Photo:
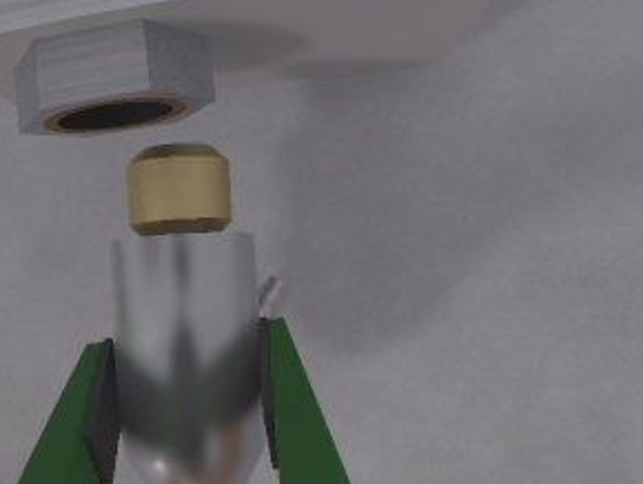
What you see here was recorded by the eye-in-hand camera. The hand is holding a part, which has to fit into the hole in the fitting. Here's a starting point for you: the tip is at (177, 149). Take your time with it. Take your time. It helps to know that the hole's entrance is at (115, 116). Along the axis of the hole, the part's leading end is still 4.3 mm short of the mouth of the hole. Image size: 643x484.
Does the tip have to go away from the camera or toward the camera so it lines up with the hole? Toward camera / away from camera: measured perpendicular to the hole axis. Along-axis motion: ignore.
toward
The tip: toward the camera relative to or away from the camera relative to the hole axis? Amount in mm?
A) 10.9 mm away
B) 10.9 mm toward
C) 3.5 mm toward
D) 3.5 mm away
A
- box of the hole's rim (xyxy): [57, 101, 173, 129]
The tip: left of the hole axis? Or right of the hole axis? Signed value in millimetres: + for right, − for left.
8.7
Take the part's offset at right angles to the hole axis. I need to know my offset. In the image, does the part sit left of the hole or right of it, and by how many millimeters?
Right of it, 8.7 mm
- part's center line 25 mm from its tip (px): (185, 309)
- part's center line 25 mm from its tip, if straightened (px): (197, 308)
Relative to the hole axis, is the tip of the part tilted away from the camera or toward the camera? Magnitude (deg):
away, 1°
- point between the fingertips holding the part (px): (189, 354)
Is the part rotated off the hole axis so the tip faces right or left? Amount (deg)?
right, 5°
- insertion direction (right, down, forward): [-0.12, -0.98, -0.14]
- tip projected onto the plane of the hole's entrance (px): (174, 122)
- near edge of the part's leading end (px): (177, 143)
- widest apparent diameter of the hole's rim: 117 px
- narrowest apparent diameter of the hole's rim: 24 px
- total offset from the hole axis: 13.9 mm
